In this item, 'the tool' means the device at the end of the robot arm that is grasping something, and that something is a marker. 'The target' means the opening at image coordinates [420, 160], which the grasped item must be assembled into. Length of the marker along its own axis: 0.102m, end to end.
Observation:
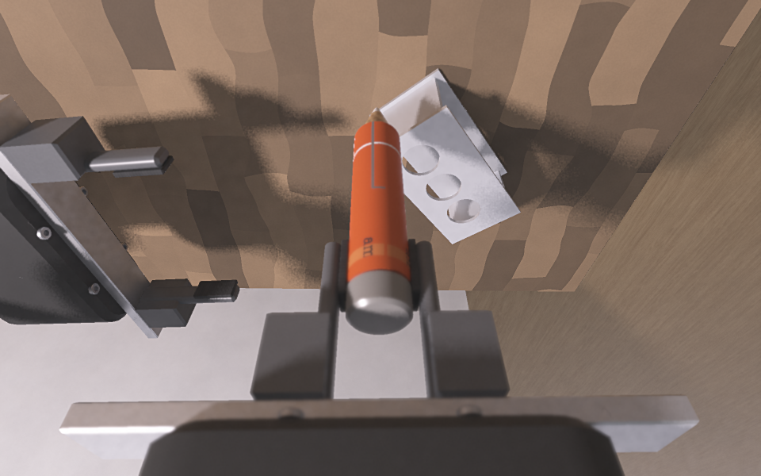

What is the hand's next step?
Shift the marker 0.0181 m to the right and 0.0316 m further from the camera. Then slide it straight in.
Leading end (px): [376, 109]
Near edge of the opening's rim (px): [420, 145]
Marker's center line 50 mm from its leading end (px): [377, 186]
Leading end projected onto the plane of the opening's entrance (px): [376, 105]
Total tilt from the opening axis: 0°
